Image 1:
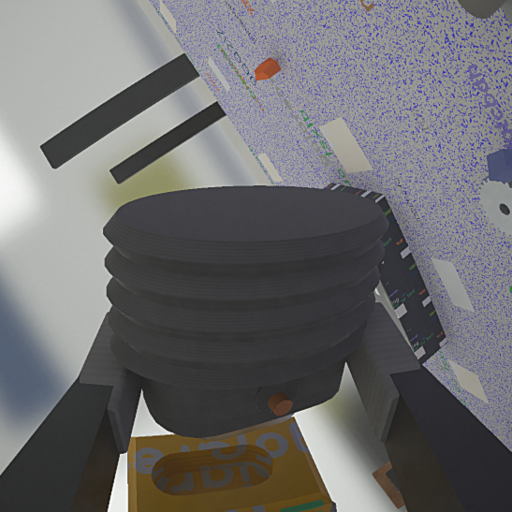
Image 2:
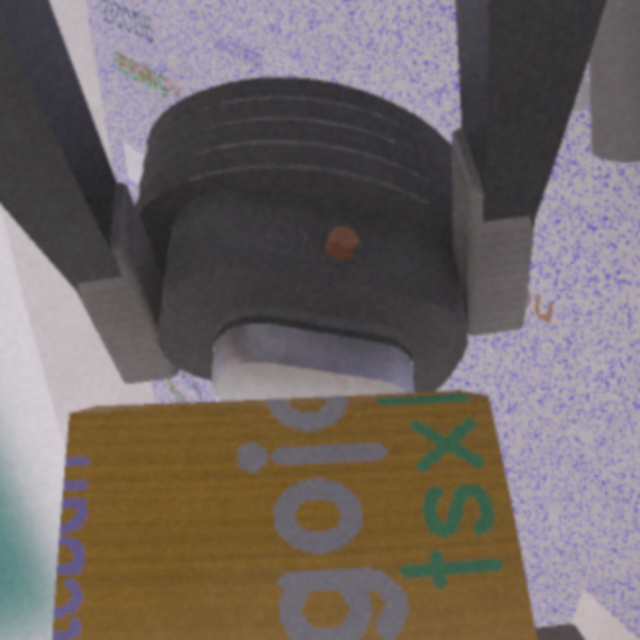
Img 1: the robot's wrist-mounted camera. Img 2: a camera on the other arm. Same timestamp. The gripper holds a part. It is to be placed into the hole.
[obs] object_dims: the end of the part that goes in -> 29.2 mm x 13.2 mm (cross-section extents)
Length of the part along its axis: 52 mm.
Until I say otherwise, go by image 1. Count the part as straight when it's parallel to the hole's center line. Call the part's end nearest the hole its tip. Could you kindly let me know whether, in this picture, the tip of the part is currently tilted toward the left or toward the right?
The tip is tilted toward the left.
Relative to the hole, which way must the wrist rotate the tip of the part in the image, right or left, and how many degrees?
Right, 4 degrees
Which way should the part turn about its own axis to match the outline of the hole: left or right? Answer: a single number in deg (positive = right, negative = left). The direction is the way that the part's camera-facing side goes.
-13
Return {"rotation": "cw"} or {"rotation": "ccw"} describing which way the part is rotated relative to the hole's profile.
{"rotation": "ccw"}
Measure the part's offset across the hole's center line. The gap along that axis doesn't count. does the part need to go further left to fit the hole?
yes
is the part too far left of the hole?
no
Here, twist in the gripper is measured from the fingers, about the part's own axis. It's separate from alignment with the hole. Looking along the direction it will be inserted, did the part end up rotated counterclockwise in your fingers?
Yes
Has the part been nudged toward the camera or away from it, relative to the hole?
Away from it
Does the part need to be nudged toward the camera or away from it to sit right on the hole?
Toward it
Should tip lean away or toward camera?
away
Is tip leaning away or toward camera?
toward
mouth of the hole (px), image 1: [213, 469]
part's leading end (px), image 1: [241, 414]
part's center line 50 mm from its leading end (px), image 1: [259, 215]
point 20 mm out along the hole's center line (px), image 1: [210, 417]
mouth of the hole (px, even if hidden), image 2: [260, 455]
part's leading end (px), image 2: [314, 398]
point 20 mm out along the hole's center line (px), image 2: [253, 328]
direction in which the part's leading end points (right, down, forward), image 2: [-0.07, 0.78, -0.62]
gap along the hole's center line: 12.4 mm
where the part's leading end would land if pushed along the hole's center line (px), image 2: [322, 477]
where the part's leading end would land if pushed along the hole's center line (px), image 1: [241, 445]
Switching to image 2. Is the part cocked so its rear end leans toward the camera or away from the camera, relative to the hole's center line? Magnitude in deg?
away, 2 deg
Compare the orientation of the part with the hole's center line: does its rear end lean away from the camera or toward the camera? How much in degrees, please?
away, 2 deg
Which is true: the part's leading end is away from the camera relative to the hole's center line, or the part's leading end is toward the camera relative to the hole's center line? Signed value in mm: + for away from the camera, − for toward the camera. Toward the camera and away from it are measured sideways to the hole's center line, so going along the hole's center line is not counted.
+7.1
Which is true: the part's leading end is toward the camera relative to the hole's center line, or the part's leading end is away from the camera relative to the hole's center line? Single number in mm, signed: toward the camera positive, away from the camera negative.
-7.1
